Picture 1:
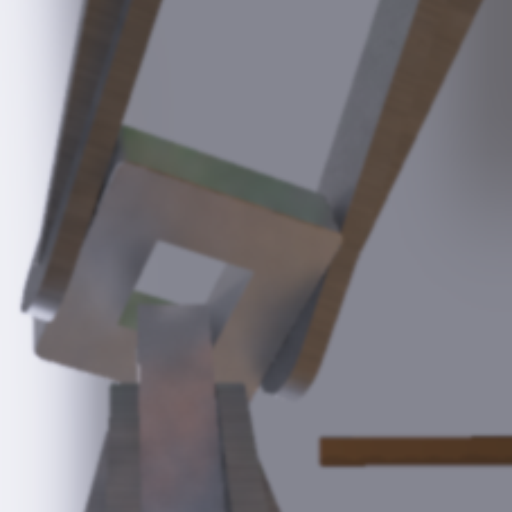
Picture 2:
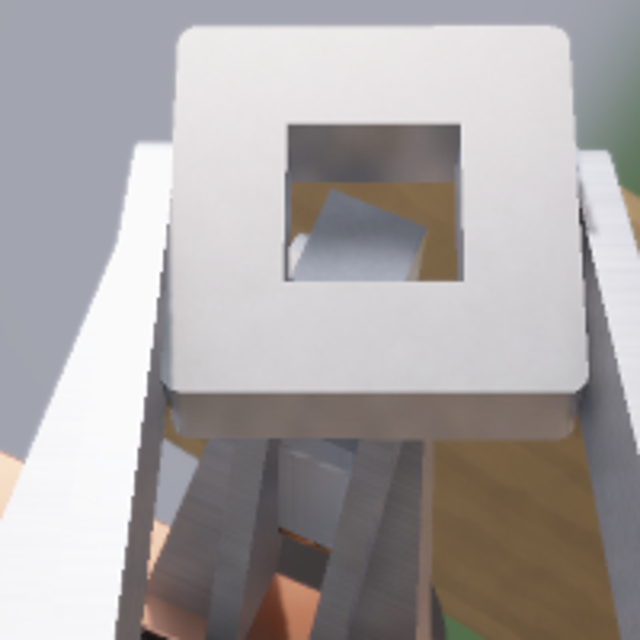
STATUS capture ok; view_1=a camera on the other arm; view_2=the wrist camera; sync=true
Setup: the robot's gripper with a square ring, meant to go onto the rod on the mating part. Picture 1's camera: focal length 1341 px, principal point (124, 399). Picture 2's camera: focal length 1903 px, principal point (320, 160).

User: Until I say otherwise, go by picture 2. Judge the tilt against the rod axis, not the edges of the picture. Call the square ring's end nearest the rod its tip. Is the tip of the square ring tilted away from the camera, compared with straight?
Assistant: No

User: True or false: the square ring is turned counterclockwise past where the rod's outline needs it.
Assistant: True

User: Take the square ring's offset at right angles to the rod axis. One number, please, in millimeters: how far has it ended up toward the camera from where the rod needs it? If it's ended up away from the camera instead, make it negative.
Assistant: +2.6 mm

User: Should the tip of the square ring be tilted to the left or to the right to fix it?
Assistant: The tip should be tilted to the left.

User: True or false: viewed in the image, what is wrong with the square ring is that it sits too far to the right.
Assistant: True

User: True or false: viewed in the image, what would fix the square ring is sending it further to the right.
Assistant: False

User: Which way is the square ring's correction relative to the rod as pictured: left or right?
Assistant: Left
